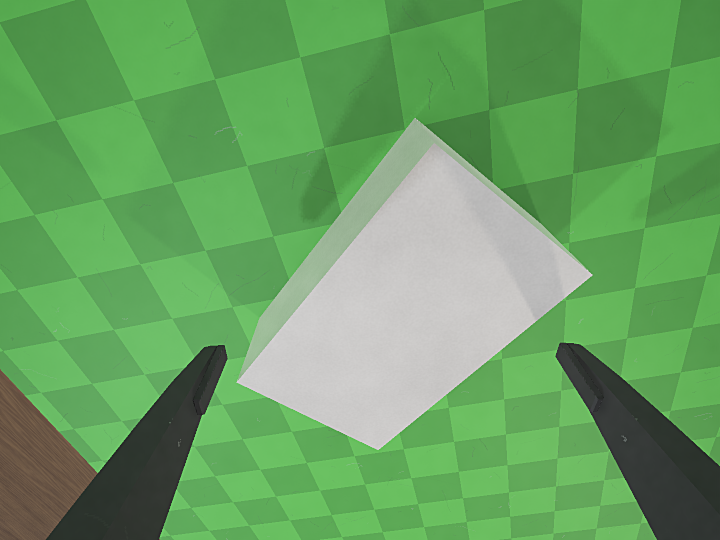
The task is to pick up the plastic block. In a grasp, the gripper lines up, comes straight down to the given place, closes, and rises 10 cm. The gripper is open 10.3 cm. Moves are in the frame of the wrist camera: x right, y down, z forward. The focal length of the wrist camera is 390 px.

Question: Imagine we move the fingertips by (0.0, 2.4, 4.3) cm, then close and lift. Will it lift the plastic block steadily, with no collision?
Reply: No

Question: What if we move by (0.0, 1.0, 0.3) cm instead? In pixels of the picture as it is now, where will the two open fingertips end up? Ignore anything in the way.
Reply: (230, 380) and (551, 378)

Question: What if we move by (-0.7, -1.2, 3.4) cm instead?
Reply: (238, 302) and (496, 300)

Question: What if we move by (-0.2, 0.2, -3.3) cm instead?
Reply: (167, 390) and (617, 386)

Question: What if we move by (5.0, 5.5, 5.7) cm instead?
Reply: (378, 446) and (603, 444)

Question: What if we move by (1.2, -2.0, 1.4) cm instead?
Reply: (274, 286) and (568, 284)

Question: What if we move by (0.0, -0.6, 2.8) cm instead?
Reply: (251, 319) and (519, 317)
